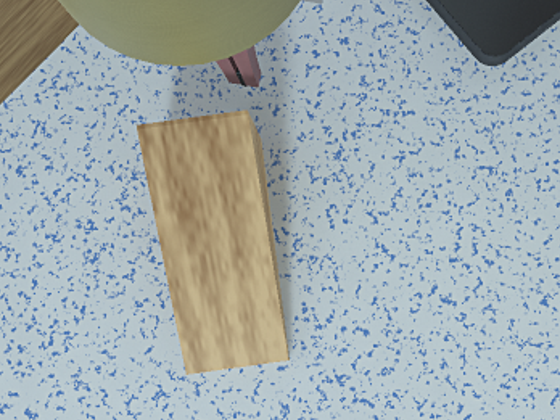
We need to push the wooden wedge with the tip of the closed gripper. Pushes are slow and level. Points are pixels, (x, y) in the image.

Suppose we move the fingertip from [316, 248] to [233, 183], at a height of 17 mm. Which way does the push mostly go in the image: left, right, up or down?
left

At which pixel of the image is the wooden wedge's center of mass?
[215, 217]

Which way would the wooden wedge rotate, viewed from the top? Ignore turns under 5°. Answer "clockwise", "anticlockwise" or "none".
anticlockwise
